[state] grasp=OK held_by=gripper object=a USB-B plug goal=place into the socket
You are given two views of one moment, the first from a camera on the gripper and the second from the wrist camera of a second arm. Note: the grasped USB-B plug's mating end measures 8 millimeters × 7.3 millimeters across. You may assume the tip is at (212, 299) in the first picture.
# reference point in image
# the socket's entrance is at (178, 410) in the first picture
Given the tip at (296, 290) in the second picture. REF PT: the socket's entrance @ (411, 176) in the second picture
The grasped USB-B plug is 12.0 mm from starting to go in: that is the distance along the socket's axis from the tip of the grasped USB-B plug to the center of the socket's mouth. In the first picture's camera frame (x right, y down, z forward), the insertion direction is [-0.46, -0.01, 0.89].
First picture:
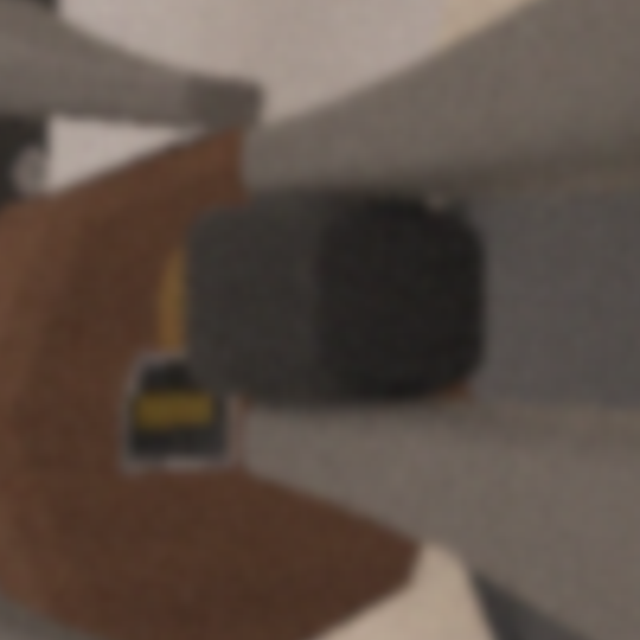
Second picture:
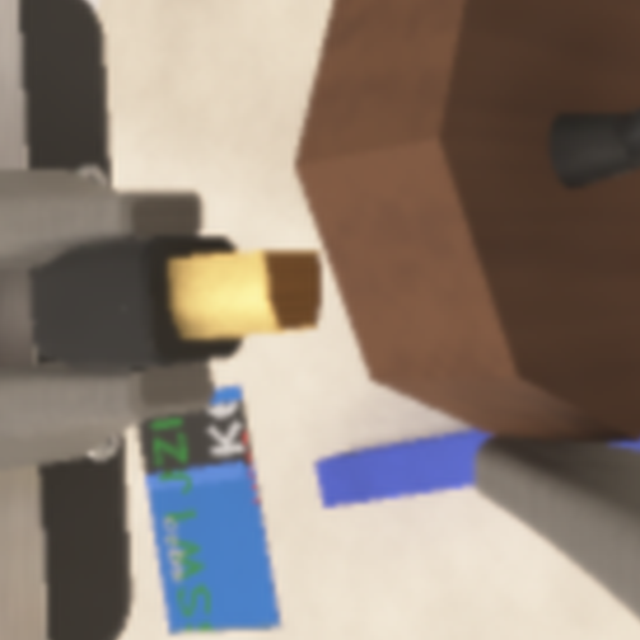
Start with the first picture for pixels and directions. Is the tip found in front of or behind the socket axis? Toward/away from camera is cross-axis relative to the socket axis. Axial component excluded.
In front

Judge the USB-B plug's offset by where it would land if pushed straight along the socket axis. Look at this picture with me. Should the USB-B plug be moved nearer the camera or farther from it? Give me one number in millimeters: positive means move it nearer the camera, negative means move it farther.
-3 mm

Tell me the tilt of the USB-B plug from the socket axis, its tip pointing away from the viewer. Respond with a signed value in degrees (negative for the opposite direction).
5
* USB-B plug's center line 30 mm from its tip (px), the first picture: (403, 301)
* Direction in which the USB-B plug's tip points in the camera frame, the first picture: [-0.37, -0.01, 0.93]
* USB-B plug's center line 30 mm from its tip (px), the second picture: (73, 309)
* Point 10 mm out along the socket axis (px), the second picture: (327, 189)
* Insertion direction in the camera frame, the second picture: [0.78, -0.13, -0.62]
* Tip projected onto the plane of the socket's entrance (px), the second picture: (398, 280)
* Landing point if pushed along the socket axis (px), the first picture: (146, 299)

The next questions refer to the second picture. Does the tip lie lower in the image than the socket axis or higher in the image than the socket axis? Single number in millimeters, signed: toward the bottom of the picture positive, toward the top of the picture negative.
9
